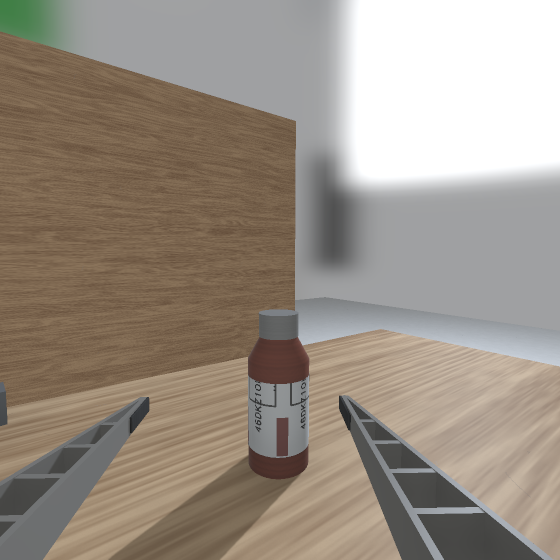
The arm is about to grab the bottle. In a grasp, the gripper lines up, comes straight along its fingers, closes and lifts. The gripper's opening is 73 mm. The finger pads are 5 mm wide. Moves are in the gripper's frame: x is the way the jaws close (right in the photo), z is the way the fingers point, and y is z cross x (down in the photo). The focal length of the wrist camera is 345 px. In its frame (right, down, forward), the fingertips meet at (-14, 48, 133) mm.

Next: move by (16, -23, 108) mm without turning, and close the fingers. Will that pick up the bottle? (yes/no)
no
